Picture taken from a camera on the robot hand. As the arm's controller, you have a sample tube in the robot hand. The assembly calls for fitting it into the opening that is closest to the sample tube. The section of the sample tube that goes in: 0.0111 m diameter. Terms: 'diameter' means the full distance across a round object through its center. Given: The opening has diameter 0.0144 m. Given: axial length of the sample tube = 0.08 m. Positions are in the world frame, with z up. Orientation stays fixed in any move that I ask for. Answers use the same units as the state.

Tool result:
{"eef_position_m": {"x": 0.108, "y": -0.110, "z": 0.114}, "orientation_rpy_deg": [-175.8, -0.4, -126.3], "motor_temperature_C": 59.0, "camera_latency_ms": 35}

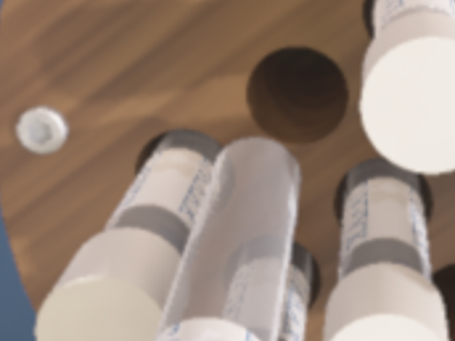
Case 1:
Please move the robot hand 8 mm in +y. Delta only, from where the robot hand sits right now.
{"x": 0.000, "y": 0.008, "z": 0.000}
